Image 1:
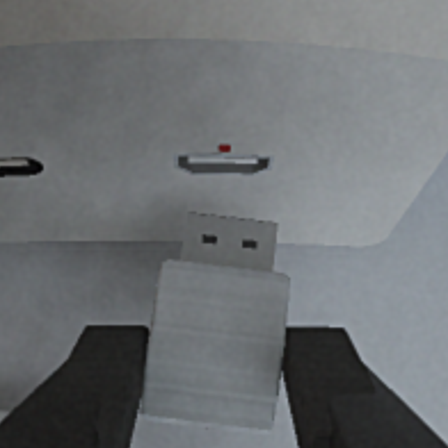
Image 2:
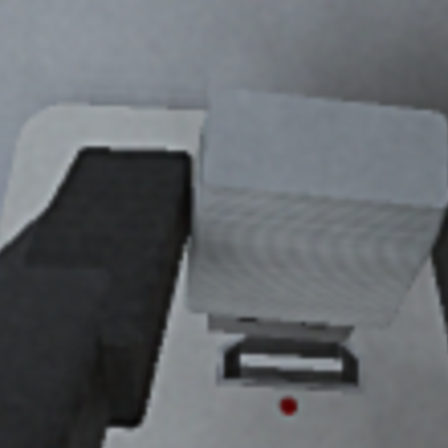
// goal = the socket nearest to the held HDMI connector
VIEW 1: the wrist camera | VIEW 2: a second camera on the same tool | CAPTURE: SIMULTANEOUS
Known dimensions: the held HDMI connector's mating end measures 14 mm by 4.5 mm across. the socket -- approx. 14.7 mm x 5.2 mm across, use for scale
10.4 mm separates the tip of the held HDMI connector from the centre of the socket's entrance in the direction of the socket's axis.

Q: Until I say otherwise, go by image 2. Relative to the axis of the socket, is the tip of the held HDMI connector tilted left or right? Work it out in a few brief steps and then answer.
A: Tip at (277, 317)
30 mm back along its center line: (325, 161)
If it were straight, that would be at (279, 163)
The difference has a component of 45.8 px right
At about 13.17 px/mm, that's 45.8 / 13.17 = 3.5 mm
Its back end leans asin(3.5 / 30) = 7° that way, so its tip points left
=> left
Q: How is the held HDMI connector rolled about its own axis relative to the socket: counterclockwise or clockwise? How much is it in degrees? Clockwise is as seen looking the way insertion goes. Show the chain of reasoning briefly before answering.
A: Across its tip, its midline runs from (208, 311) to (346, 323)
Matched to the socket, that would run from (208, 310) to (346, 325)
So it's rolled about 1° counterclockwise
=> counterclockwise, 1°
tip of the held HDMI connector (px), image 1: (232, 222)
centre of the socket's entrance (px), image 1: (223, 164)
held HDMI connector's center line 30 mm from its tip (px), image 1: (208, 411)
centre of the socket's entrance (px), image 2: (291, 360)
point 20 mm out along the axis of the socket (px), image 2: (294, 283)
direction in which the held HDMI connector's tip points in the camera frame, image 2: [-0.16, 0.49, 0.86]
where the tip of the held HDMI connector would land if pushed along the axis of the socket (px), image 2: (277, 354)
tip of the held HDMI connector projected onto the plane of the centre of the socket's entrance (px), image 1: (232, 166)
